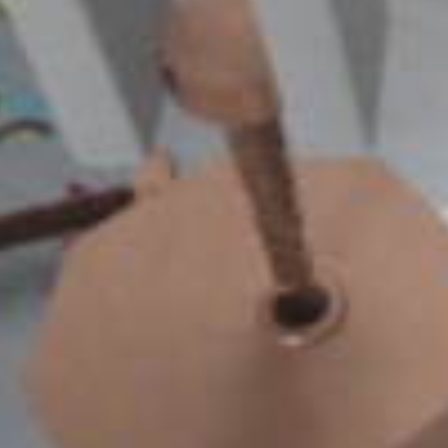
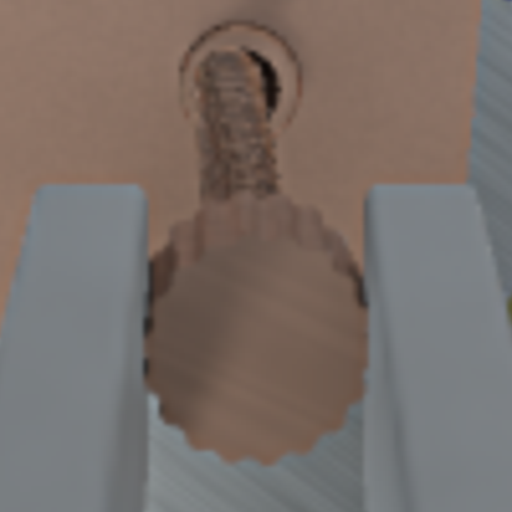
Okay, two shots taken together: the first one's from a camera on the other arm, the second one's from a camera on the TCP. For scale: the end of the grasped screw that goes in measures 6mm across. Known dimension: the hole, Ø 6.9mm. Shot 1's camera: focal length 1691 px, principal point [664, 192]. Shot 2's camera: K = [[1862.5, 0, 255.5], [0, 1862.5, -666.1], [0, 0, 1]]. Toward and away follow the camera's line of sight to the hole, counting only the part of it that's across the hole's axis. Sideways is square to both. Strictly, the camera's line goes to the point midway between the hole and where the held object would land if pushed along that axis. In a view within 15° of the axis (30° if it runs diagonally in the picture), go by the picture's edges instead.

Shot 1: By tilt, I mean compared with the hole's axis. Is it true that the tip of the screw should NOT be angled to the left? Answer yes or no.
yes
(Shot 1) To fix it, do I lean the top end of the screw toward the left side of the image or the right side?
Left side
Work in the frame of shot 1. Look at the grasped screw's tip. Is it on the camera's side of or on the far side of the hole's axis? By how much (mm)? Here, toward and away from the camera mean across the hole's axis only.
Far side, 2.3 mm
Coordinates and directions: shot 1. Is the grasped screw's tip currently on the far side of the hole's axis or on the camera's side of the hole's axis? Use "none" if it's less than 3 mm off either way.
none
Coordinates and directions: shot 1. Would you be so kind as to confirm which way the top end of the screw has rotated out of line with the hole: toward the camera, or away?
Toward
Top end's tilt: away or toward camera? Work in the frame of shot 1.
toward
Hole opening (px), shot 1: [301, 305]
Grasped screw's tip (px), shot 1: [288, 271]
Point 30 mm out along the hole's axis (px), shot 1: [243, 131]
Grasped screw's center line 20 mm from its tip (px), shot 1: [261, 160]
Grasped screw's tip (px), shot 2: [227, 81]
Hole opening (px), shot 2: [239, 89]
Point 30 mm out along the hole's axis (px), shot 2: [235, 268]
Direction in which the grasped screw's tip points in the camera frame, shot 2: [-0.06, -0.02, 1.00]
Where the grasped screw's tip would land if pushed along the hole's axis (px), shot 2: [227, 64]
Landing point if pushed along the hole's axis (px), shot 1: [294, 290]
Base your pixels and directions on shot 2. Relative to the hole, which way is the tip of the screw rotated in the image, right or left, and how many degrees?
Left, 4 degrees
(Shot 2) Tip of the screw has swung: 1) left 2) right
1
